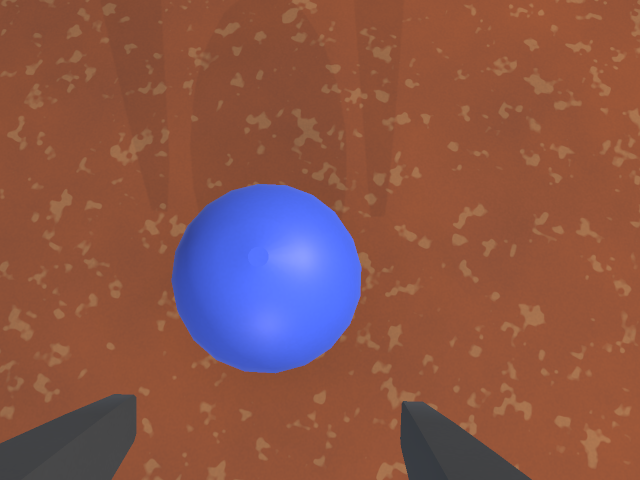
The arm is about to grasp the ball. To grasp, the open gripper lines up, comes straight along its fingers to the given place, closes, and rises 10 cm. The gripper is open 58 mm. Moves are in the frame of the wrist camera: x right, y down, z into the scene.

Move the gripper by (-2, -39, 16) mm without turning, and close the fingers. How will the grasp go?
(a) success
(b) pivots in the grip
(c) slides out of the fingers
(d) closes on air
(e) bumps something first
a
